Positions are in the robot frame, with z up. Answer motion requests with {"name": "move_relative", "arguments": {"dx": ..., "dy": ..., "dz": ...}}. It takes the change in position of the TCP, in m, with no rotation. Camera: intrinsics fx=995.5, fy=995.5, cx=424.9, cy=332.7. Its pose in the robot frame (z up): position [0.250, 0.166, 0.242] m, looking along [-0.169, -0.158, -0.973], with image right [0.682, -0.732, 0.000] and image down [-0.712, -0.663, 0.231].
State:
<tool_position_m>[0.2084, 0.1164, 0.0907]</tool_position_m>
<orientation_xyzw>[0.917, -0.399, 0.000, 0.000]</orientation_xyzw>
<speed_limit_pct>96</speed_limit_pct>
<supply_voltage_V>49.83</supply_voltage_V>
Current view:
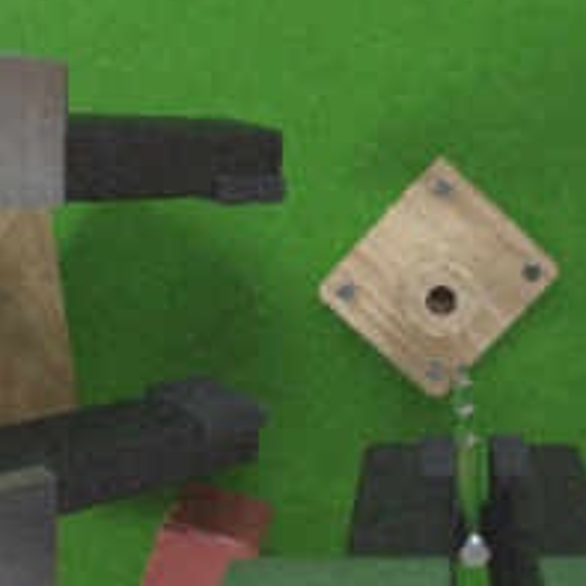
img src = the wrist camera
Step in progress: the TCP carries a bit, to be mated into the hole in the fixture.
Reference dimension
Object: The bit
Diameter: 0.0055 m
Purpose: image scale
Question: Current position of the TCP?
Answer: [0.2084, 0.1164, 0.0907]
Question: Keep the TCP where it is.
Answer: {"name": "move_relative", "arguments": {"dx": 0.0000, "dy": 0.0000, "dz": 0.0000}}
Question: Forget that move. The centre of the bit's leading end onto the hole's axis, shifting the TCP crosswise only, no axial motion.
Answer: {"name": "move_relative", "arguments": {"dx": 0.0085, "dy": 0.0139, "dz": 0.0000}}
